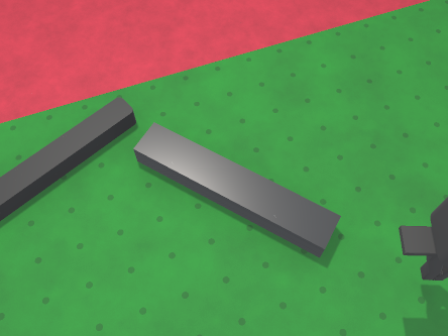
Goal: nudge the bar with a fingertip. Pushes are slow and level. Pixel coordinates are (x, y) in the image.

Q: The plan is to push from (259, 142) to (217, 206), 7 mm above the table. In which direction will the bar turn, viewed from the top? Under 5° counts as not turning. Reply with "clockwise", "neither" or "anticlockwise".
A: anticlockwise
